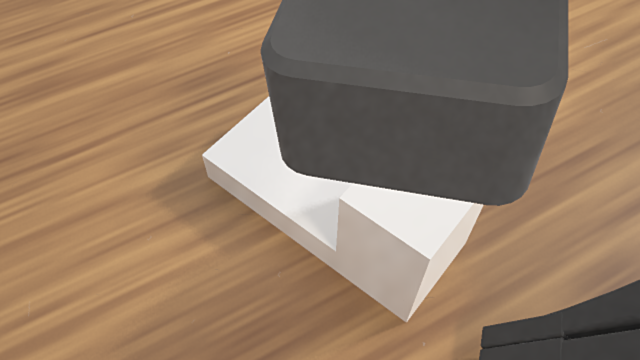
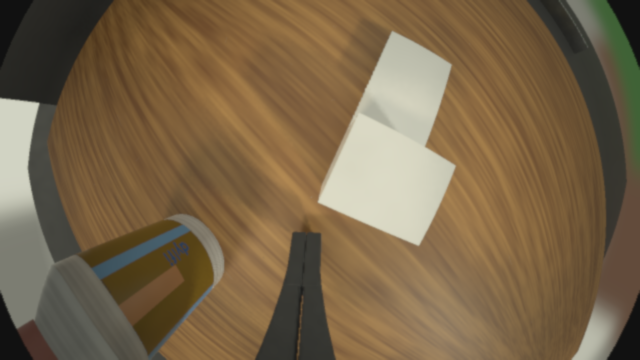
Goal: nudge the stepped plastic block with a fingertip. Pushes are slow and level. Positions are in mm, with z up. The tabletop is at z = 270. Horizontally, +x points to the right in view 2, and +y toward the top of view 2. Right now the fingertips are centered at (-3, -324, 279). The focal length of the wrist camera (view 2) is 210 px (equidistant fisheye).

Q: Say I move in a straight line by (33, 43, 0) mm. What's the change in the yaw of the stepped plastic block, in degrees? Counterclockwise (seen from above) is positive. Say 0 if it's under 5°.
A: 0

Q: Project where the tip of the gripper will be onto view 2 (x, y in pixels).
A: (371, 158)

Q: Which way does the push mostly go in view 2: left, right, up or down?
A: up

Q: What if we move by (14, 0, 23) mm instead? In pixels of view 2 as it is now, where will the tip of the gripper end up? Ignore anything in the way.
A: (336, 258)

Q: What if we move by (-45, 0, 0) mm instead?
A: (230, 234)

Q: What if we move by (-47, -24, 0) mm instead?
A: (232, 271)
